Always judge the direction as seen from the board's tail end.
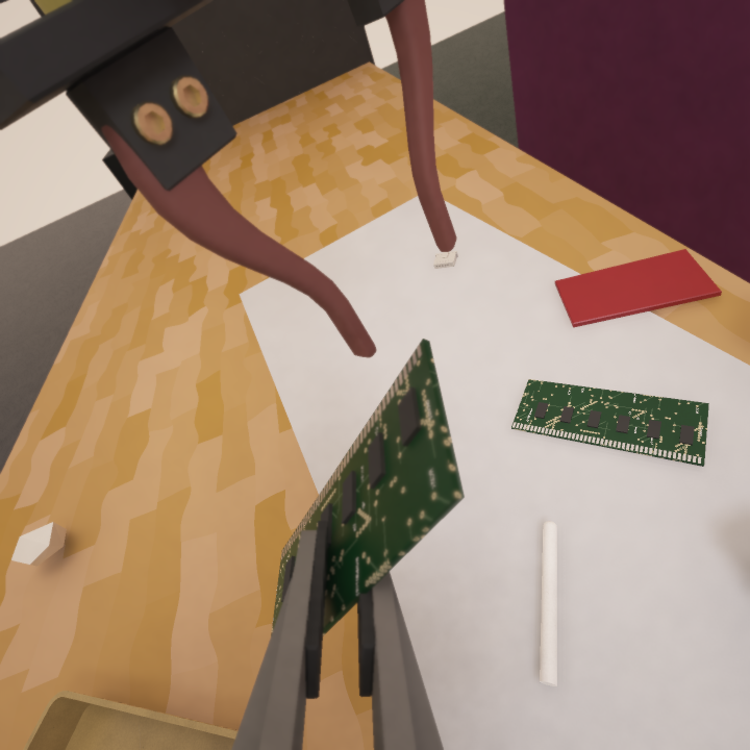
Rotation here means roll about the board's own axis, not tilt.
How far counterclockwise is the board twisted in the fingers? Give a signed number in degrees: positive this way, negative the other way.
-22.4
